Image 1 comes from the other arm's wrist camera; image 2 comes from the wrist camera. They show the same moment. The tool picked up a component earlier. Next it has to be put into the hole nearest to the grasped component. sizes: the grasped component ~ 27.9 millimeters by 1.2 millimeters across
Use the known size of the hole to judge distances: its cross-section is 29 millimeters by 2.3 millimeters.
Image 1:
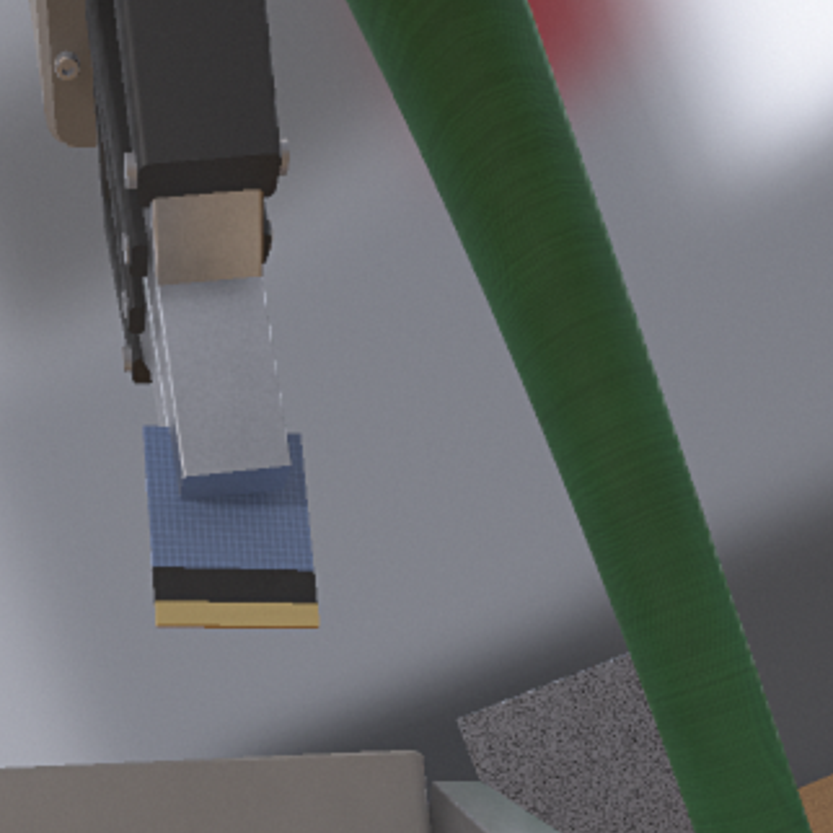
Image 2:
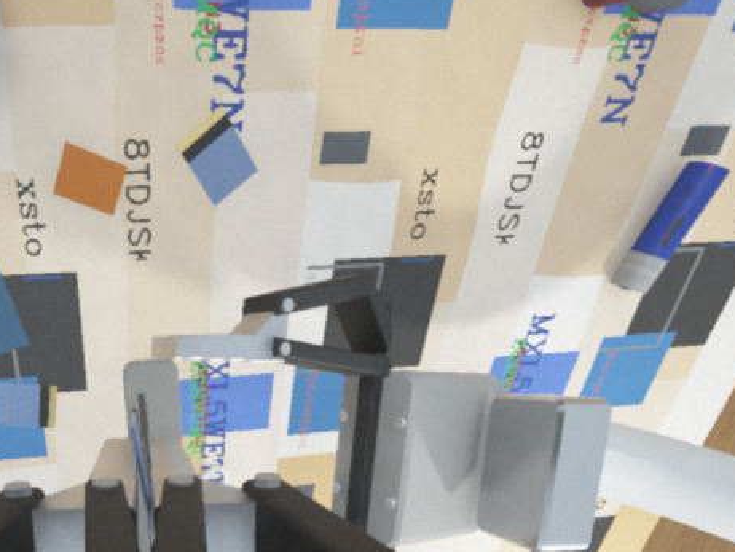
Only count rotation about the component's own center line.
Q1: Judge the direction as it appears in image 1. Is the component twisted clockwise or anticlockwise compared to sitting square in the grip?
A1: clockwise
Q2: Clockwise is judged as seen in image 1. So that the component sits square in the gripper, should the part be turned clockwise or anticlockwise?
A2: anticlockwise
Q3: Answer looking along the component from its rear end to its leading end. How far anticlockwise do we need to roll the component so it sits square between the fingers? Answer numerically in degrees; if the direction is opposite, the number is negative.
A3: -8
